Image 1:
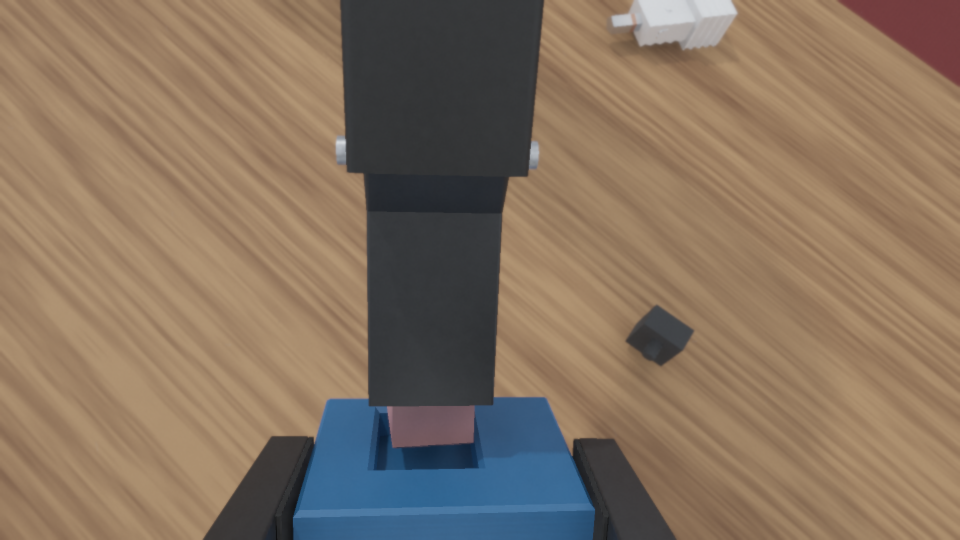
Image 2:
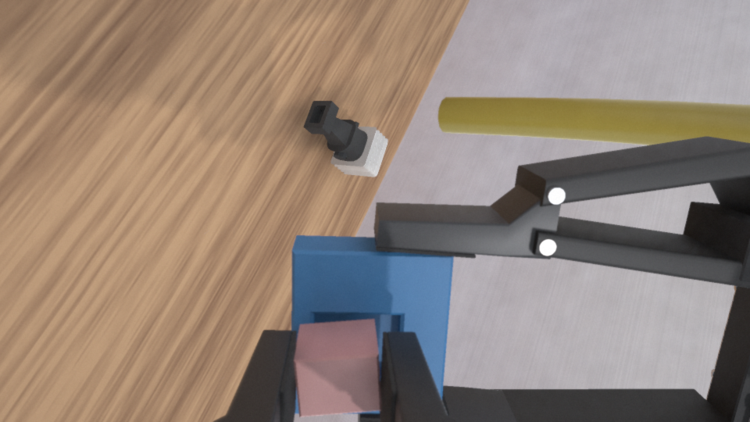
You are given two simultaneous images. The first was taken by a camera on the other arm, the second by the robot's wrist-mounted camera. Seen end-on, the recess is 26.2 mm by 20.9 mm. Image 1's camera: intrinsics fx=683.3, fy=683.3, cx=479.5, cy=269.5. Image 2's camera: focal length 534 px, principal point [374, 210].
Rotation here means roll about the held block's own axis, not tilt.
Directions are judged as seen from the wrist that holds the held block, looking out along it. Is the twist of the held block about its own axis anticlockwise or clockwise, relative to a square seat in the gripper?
Anticlockwise
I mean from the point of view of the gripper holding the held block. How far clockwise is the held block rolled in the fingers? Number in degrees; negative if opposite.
-6
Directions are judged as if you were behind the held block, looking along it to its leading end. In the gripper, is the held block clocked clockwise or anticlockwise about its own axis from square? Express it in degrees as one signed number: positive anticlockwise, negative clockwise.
6
